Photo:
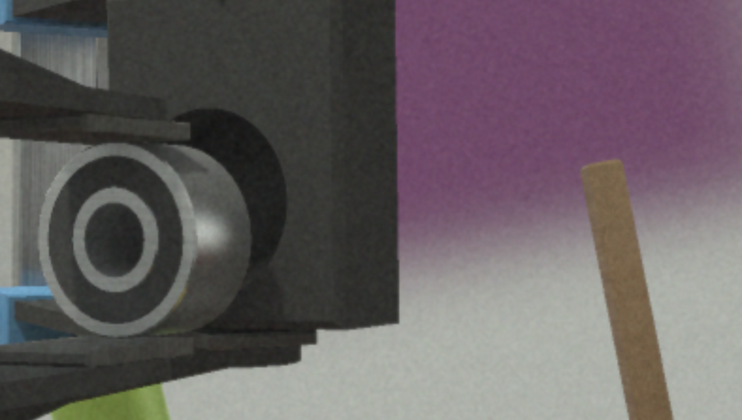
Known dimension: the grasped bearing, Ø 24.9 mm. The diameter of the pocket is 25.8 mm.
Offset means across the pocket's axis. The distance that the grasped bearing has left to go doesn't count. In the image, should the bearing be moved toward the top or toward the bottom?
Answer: Top
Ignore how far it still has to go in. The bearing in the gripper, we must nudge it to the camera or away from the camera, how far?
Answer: To the camera, 1.3 mm.
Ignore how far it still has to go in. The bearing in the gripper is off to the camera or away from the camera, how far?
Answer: Away from the camera, 1.3 mm.
